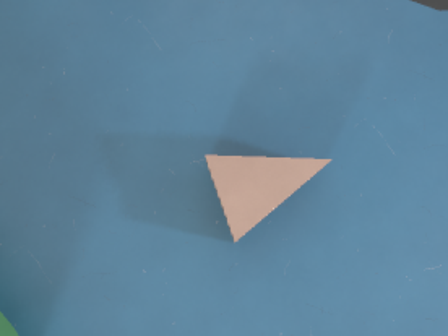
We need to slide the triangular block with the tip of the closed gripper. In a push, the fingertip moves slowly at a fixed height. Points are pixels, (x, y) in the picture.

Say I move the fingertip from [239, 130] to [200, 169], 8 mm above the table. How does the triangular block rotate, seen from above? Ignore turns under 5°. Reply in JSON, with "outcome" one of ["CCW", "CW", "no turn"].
{"outcome": "CCW"}
